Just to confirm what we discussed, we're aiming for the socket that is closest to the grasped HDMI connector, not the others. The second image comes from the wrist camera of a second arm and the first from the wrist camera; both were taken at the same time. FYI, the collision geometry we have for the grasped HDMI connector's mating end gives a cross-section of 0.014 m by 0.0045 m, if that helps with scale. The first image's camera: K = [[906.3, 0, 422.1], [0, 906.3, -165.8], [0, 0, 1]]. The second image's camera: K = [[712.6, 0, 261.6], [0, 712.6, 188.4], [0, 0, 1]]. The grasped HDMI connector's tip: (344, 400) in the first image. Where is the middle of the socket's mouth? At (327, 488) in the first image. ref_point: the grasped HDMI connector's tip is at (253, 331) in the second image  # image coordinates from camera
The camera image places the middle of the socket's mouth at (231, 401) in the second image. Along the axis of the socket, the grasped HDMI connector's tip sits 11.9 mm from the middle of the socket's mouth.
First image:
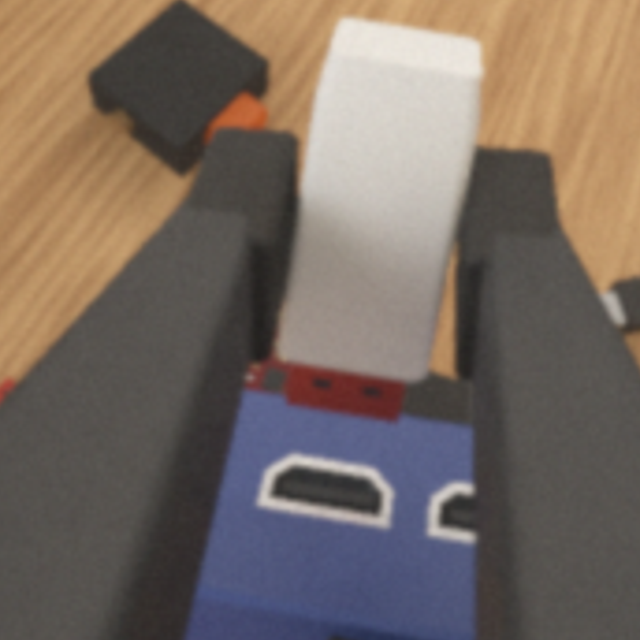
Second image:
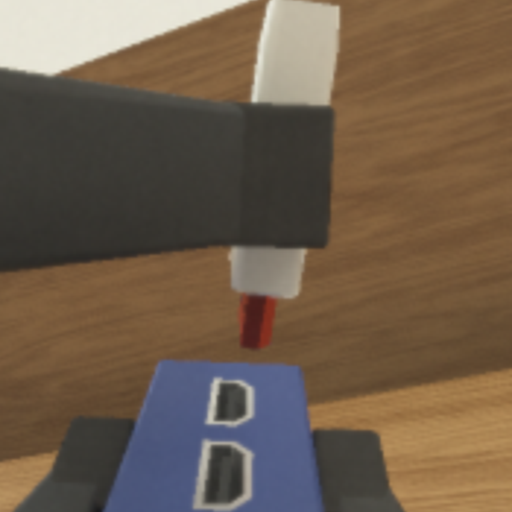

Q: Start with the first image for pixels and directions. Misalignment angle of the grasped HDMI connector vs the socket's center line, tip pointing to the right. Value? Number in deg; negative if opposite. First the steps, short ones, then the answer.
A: Tip at (344, 400)
30 mm back along its center line: (381, 195)
If it were straight, that would be at (363, 209)
The difference has a component of 16.9 px to the right
At about 8.62 px/mm, that's 16.9 / 8.62 = 2.0 mm
Its back end leans asin(2.0 / 30) = 4° that way, so its tip points to the left
Answer: -4
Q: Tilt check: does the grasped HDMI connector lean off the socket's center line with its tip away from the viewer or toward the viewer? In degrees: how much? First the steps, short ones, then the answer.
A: If it were straight, the grasped HDMI connector would be seen about 38° from end-on
It's seen about 44° from end-on
Its back end leans 44 - 38 = 6° away from the viewer, so its tip points toward the viewer
Answer: toward, 6°
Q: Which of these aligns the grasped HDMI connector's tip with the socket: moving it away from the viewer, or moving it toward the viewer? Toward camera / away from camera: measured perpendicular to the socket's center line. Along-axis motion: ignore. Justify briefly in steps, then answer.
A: The first image: tip at (344, 400), socket at (327, 488)
The second image: tip at (253, 331), socket at (231, 401)
Let g be the gap along the axis, d the offset away from the first image's camera, and s the offset to the right in the first image
s ≈ 0.9 mm
In the first image it looks 9.1 mm out along the axis: 0.56 g + 0.83 d = 9.1
In the second image it looks 10.5 mm out along the axis: 0.91 g + 0.03 d - 0.42 s = 10.5
Solving: g = 11.9 mm, d = 3.0 mm
Answer: toward
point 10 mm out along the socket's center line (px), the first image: (333, 432)
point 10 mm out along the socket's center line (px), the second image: (234, 340)
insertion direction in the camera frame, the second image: [-0.04, 0.99, 0.14]
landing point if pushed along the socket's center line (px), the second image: (250, 403)
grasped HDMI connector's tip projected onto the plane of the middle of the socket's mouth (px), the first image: (337, 466)
